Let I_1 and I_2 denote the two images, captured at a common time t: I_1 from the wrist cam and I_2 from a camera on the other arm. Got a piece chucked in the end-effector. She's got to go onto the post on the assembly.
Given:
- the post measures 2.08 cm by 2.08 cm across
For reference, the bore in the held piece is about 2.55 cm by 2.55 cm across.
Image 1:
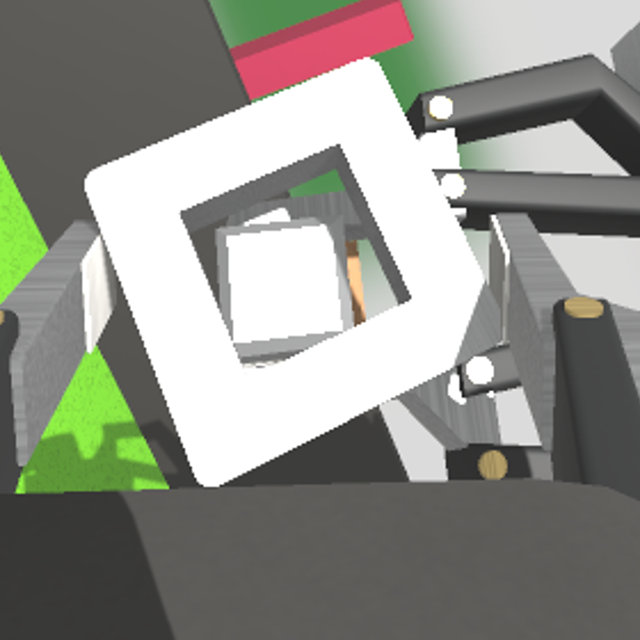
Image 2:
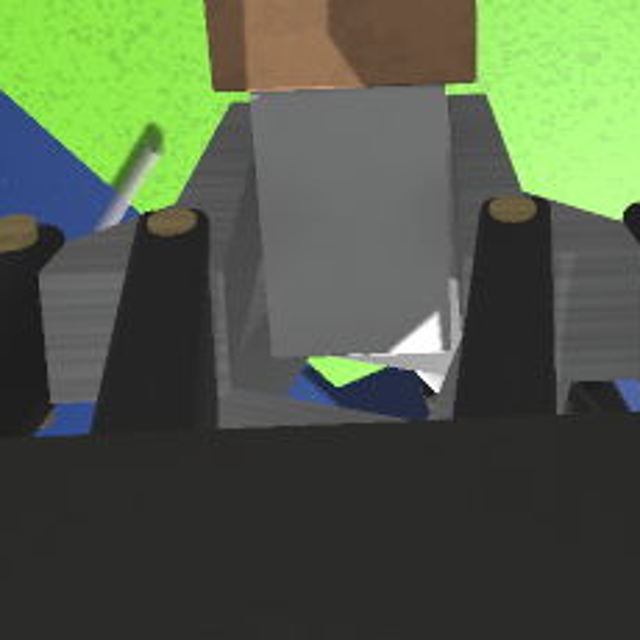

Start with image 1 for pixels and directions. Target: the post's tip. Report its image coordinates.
x=283, y=282

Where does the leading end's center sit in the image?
x=295, y=273

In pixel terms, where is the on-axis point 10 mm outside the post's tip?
x=280, y=271

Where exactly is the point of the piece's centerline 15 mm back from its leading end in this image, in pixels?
x=295, y=256

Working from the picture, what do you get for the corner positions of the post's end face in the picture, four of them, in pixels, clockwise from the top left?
x=227, y=236, x=331, y=224, x=341, y=329, x=234, y=343

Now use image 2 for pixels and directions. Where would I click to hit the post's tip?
x=364, y=307

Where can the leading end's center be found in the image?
x=357, y=331

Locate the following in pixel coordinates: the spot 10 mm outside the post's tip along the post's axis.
x=367, y=371

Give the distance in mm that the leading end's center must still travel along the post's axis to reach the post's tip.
2 mm

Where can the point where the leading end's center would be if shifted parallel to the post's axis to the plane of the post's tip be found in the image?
x=357, y=318

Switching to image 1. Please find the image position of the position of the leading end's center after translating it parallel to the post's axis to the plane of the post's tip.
x=295, y=275

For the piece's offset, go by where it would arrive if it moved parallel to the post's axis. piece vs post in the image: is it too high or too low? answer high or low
high

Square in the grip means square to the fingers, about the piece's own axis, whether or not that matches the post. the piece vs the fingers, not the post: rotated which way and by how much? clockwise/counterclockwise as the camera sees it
counterclockwise, 24.3°

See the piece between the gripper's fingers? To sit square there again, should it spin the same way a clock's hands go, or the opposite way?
It should spin the same way as a clock's hands, by 24.3°.

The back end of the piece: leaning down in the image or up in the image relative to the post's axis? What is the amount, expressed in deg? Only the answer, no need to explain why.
down, 1.0°

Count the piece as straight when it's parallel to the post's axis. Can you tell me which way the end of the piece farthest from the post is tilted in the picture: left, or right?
Right

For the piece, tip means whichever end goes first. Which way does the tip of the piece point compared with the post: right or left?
Left

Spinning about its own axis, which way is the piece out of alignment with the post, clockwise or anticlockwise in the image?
It's out anticlockwise.

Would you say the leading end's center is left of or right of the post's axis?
right

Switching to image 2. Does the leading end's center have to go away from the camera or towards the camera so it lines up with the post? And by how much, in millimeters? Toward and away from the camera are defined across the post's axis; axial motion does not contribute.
away, 2 mm

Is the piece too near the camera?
Yes
